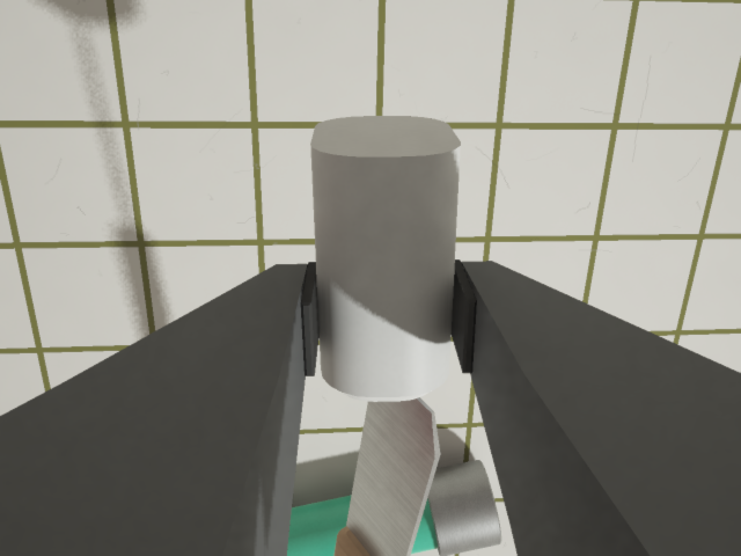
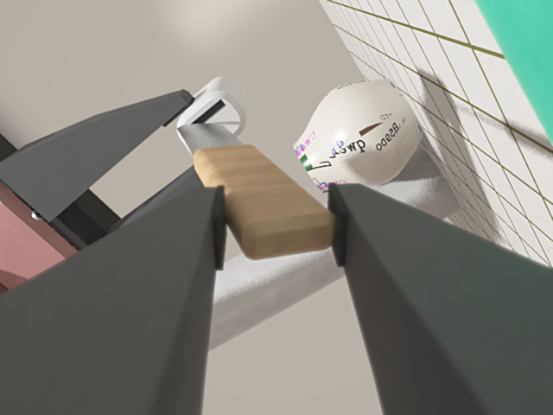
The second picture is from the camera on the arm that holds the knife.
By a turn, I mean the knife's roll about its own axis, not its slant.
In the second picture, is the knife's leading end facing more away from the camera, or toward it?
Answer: Away
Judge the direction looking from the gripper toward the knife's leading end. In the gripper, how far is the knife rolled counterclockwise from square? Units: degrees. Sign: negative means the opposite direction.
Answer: -0.1
